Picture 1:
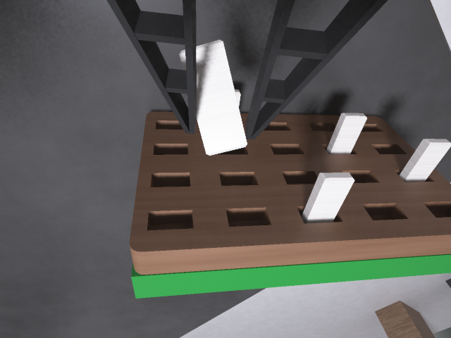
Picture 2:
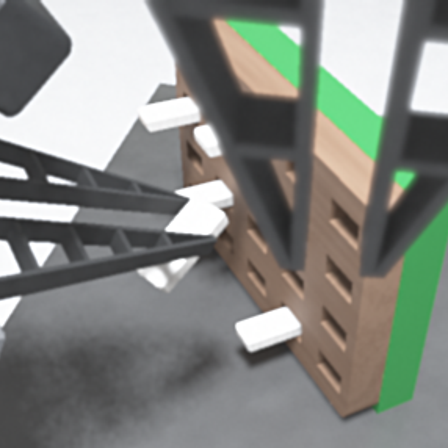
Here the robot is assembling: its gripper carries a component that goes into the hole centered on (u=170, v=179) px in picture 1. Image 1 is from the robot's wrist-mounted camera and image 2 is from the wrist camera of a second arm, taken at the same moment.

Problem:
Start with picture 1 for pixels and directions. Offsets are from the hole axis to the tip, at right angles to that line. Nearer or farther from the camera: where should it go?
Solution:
farther

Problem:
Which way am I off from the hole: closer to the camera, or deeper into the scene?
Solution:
Closer to the camera.

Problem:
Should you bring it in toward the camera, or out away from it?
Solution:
Out away from it

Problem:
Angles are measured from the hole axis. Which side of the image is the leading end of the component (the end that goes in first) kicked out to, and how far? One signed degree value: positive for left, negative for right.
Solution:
-17.8°

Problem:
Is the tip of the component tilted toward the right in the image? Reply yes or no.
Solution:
yes

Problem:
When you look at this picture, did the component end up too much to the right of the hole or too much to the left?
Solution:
right

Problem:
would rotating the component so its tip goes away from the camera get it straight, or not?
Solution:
yes

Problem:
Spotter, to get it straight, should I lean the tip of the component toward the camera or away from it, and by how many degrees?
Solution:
Away from the camera, 28.7°

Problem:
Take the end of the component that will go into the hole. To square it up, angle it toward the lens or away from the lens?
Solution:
Away from the lens
